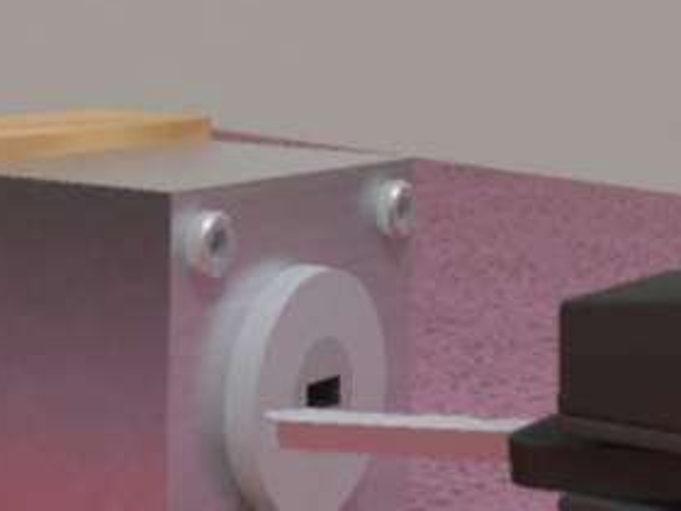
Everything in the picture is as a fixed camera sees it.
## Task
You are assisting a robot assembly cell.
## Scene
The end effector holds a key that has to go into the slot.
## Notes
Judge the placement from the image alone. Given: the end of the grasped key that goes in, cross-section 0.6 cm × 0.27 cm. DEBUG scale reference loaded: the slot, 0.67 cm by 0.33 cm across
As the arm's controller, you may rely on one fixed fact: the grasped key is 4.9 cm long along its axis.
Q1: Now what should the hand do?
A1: Tilt the key's rear end 6° down in the image, pivoting on its tip. Shift the key 4.0 mm up in the image and 15.6 mm away from the camera. Then slide it straight in.
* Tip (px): (268, 426)
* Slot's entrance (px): (323, 394)
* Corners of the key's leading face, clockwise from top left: (262, 414), (272, 411), (274, 439), (264, 442)
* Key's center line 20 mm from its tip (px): (452, 436)
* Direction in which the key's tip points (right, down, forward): [-0.81, 0.10, 0.58]
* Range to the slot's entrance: 20.8 cm
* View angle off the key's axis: 56°
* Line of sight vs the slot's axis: 59°
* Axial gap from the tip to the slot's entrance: 3.7 mm
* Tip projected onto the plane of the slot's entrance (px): (236, 421)
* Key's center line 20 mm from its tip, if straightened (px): (453, 460)
